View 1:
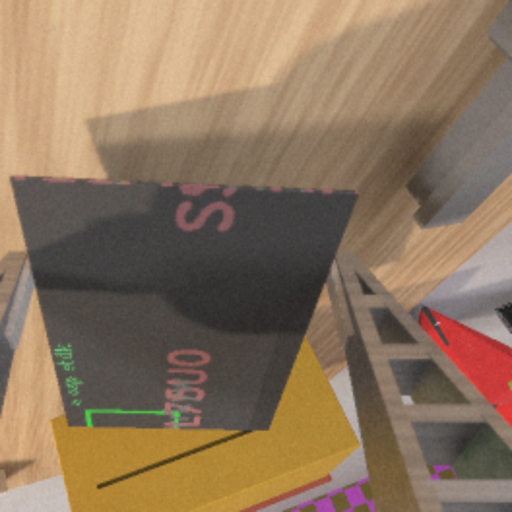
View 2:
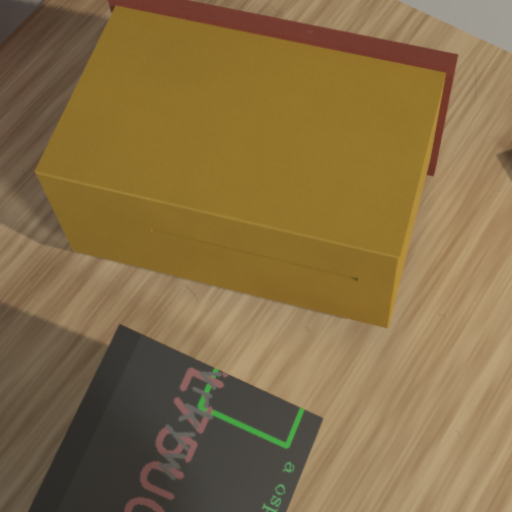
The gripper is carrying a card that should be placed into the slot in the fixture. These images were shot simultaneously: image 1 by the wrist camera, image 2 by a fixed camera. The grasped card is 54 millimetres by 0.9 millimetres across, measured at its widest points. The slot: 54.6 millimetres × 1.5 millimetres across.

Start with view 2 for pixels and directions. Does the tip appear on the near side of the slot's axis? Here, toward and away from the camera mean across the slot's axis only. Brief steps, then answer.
Tip at (222, 371), slot at (252, 254)
Gap along the axis ≈ 31.0 mm
Pushed straight in, it lands at (260, 259)
Its miss has a component of 2.6 px to the far side
Scale that way ≈ 1.68 px/mm
Offset = 2.6 / 1.68 = 1.5 mm
Answer: no
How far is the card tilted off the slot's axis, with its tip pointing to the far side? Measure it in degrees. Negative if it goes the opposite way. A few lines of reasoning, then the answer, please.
If it were straight, the card would be seen about 72° from end-on
It's seen about 82° from end-on
Its back end leans 82 - 72 = 10° to the far side, so its tip points to the near side
Answer: -10
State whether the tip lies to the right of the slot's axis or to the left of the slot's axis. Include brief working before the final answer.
Tip at (222, 371), slot at (252, 254)
Gap along the axis ≈ 31.0 mm
Pushed straight in, it lands at (260, 259)
Its miss has a component of 8.4 px right
Scale that way ≈ 3.95 px/mm
Offset = 8.4 / 3.95 = 2.1 mm
Answer: right
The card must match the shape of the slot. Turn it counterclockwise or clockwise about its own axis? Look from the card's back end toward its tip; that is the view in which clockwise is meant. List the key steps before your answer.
Across its tip, its midline runs from (124, 326) to (318, 415)
Matched to the slot, that would run from (127, 333) to (322, 412)
So it's rolled about 20° clockwise
Answer: counterclockwise
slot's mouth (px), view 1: (180, 456)
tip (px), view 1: (169, 427)
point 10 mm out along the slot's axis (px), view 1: (179, 449)
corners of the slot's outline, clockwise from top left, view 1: (99, 483), (256, 425), (258, 429), (100, 488)
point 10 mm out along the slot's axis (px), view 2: (241, 289)
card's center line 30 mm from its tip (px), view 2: (169, 493)
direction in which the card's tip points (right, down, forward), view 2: [0.38, -0.87, 0.32]
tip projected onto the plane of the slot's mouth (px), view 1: (173, 452)
